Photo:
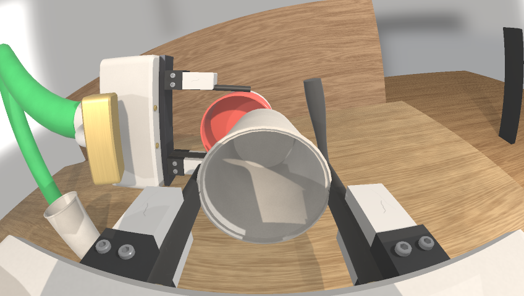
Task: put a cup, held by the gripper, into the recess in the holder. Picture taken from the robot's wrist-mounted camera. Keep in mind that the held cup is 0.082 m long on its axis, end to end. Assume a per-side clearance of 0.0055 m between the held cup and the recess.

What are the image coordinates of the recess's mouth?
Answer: (237, 132)

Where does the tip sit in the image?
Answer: (263, 139)

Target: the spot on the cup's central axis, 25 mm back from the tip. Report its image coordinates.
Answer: (263, 150)

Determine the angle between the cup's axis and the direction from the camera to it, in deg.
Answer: 17

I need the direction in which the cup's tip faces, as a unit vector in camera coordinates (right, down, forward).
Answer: [0.00, -0.32, 0.95]

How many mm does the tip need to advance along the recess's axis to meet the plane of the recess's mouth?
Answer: Unclear from this far: roughly 0 to 9 mm. A closer look would help.

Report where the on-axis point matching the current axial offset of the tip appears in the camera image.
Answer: (237, 134)

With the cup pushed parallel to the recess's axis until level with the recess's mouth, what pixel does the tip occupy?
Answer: (263, 137)

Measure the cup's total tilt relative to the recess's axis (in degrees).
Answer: 0
